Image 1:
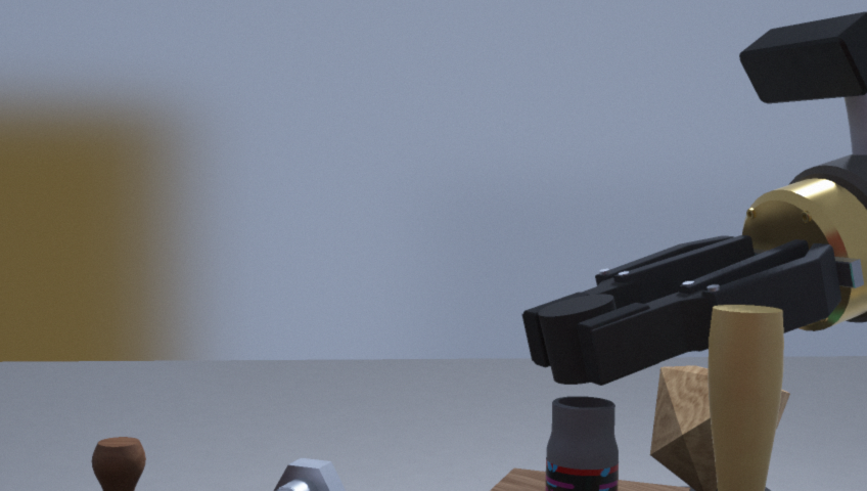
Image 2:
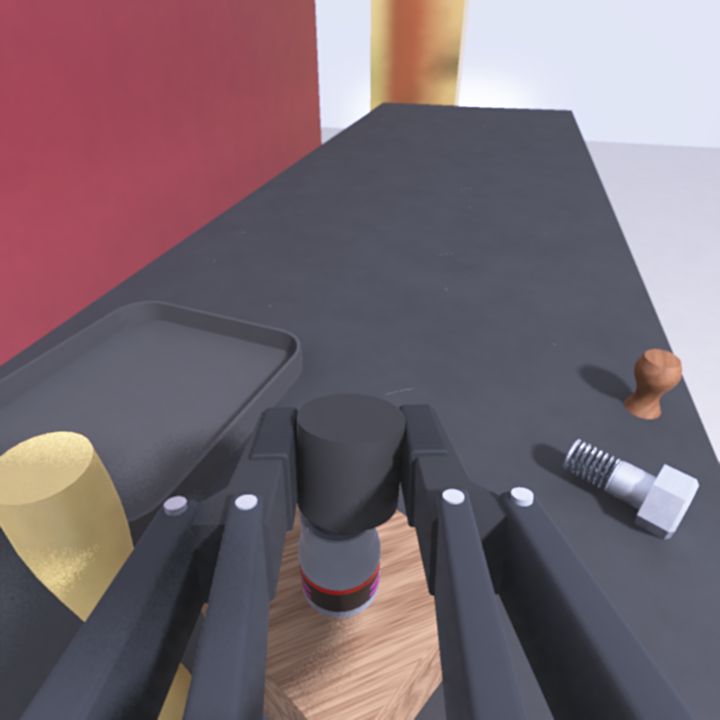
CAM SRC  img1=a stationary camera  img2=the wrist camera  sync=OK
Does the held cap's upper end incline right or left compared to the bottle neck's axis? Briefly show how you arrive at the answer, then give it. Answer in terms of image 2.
Leading end at [347, 499]
20 mm back along its center line: [350, 442]
If it were straight, that would be at [346, 453]
The difference has a component of 4.4 px right
At about 3.46 px/mm, that's 4.4 / 3.46 = 1.3 mm
Its upper end leans asin(1.3 / 20) = 4° that way, so its leading end points left
So: right
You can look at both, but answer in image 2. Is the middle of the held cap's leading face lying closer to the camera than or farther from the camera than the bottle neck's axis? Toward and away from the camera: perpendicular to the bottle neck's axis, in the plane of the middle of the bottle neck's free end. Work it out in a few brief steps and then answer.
Image 2: leading end at [347, 499], bottle neck at [337, 509]
Image 1: leading end at [591, 372], bottle neck at [583, 402]
Let g be the gap along the axis, d the offset away from image 2's camera, and s the offset to the right in image 2
s ≈ 3.2 mm
In image 2 it looks 2.8 mm out along the axis: 0.62 g + 0.78 d - 0.01 s = 2.8
In image 1 it looks 12.4 mm out along the axis: 0.98 g - 0.12 d + 0.17 s = 12.4
Solving: g = 11.4 mm, d = -5.5 mm
So: closer
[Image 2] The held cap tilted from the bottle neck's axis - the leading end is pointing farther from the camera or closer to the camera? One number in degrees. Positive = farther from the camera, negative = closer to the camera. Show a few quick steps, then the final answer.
Leading end at [347, 499]
20 mm back along its center line: [350, 442]
If it were straight, that would be at [346, 453]
The difference has a component of 12.5 px farther from the camera
At about 2.48 px/mm, that's 12.5 / 2.48 = 5.0 mm
Its upper end leans asin(5.0 / 20) = 14° that way, so its leading end points closer to the camera
So: -14
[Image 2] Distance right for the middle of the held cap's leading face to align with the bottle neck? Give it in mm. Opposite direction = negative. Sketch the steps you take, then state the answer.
Leading end at [347, 499], bottle neck at [337, 509]
Gap along the axis ≈ 11.5 mm
Pushed straight on, it lands at [348, 522]
Its miss has a component of 9.9 px right
Scale that way ≈ 3.08 px/mm
Offset = 9.9 / 3.08 = 3.2 mm
So: -3.2
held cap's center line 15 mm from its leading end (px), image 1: [583, 336]
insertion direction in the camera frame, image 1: [-0.02, 1.00, 0.07]
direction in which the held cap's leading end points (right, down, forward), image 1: [0.24, 0.96, 0.12]
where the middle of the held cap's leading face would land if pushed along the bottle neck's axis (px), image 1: [590, 399]
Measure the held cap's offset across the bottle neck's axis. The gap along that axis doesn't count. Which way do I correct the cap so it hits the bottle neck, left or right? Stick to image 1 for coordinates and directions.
left
